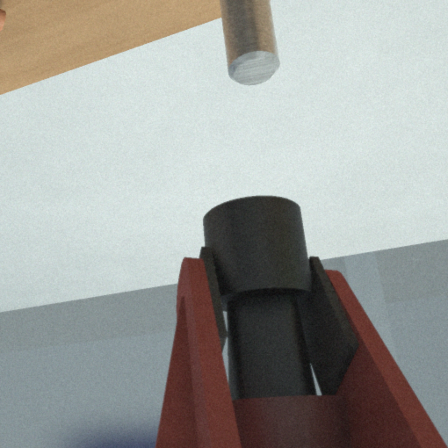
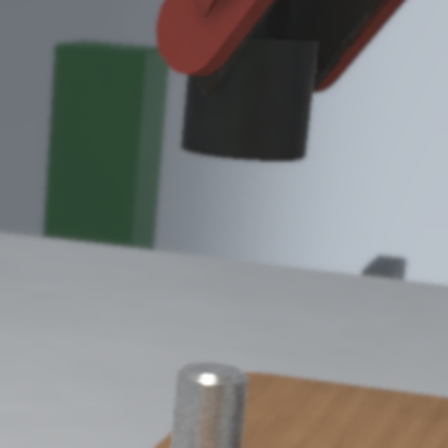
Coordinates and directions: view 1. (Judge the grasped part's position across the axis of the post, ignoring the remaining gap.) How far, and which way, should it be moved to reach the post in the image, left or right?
3.8 mm right
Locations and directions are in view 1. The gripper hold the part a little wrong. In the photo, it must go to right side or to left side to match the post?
Right side
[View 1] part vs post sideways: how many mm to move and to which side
3.8 mm, right
